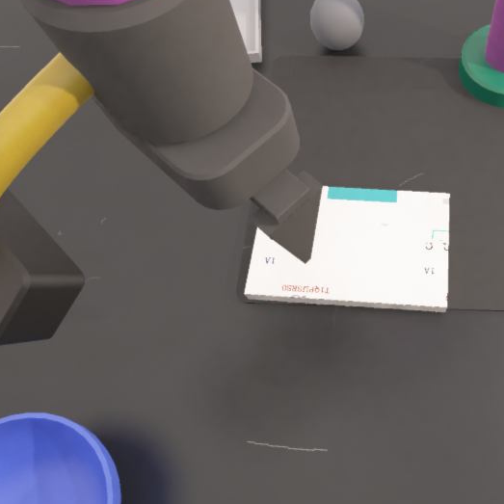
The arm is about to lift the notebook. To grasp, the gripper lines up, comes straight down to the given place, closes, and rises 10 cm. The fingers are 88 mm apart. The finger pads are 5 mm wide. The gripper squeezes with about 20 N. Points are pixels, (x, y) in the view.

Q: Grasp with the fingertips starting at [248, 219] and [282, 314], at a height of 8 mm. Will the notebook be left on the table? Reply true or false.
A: true
